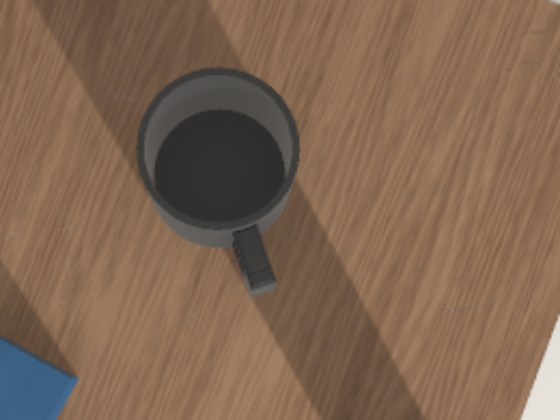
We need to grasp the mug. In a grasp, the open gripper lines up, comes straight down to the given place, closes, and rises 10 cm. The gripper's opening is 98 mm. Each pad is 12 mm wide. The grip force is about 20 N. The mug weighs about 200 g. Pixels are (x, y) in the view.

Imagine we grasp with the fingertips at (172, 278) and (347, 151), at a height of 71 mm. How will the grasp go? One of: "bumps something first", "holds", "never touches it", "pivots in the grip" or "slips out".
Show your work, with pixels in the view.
Way in: clear.
The fingers overlap it by 18 mm from their tips.
Width at the pads: 36 mm
Once gripped, the pads press on it head-on.
Weight: about 200 g
Center of mass: (223, 177), 27 mm horizontally from the middle of where it's gripped
The pads can hold that.
Answer: holds
